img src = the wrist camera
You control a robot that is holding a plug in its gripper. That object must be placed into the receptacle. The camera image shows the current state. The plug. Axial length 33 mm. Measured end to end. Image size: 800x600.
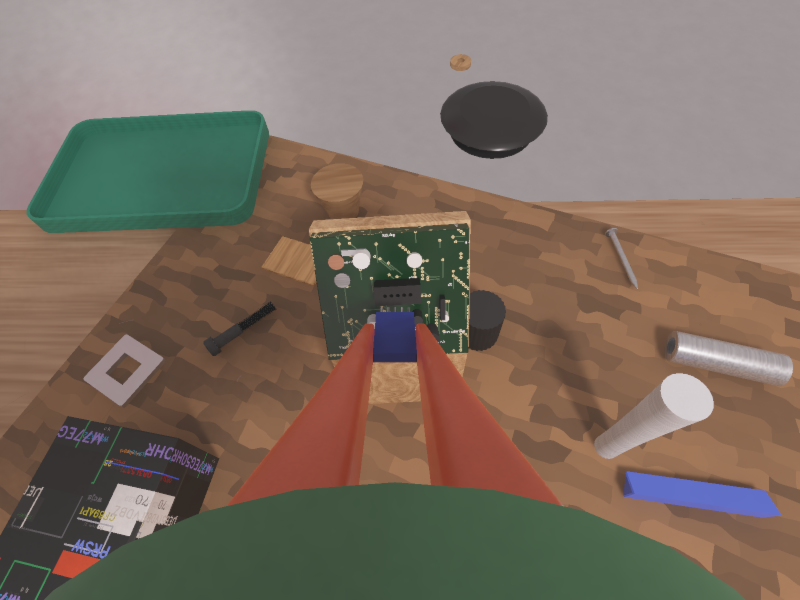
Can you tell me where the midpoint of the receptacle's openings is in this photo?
[397, 295]

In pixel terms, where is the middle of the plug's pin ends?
[394, 307]

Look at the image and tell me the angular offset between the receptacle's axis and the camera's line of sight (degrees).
26.6

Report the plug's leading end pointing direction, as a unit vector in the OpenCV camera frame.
[0.00, -0.45, 0.90]

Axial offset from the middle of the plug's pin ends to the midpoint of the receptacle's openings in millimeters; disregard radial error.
10.1 mm

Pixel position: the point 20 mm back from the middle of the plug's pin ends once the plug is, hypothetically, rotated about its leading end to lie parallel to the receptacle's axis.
[394, 335]

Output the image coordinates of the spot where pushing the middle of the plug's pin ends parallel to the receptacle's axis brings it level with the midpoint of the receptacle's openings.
[394, 296]

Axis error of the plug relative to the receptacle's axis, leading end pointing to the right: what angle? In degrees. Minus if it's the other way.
0.0

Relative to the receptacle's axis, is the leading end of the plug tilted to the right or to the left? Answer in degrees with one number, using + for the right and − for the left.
0.0

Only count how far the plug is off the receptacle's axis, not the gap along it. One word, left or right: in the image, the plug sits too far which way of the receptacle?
left

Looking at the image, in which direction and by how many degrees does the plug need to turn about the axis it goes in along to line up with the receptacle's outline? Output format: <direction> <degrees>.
counterclockwise 3.7

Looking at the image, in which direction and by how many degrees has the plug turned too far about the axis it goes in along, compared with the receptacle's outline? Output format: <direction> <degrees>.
clockwise 3.7

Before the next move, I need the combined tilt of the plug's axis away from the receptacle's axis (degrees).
0.0
